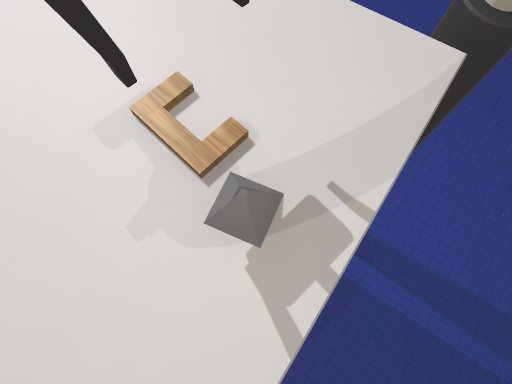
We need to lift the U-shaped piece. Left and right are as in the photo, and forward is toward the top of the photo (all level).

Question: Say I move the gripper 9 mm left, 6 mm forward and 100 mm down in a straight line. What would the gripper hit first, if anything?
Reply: Nothing
